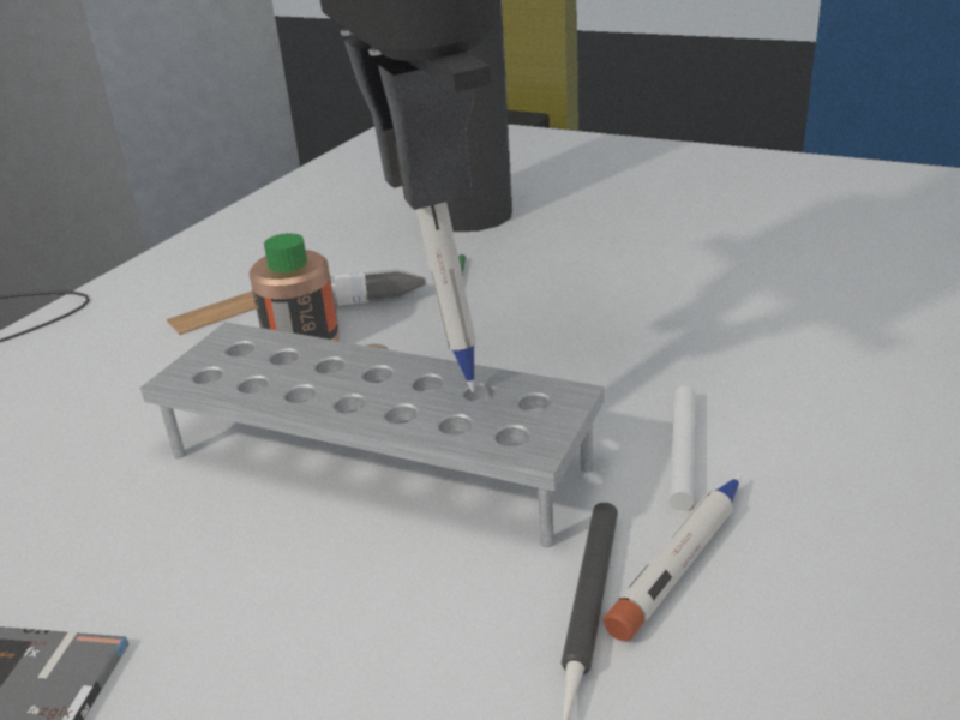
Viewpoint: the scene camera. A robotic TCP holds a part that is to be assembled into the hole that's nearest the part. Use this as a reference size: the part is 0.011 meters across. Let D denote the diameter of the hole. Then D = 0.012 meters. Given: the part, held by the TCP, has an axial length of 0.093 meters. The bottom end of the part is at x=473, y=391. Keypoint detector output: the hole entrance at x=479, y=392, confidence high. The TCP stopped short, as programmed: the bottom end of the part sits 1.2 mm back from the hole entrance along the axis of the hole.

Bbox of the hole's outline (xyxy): [464, 384, 495, 400]
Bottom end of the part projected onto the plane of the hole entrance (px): x=473, y=393

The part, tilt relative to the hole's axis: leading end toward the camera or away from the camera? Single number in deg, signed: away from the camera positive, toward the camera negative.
-11

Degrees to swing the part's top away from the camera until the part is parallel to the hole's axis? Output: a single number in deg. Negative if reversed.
-11
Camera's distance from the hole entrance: 36.9 cm

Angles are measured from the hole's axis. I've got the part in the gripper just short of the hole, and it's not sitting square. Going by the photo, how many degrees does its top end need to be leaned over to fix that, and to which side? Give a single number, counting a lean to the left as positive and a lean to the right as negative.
-7°

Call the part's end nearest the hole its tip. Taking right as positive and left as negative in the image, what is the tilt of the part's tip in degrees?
7°
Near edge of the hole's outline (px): x=480, y=400
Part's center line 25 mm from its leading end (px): x=459, y=330
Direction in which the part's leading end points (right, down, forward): [0.20, 0.92, 0.34]
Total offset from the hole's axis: 2.5 mm
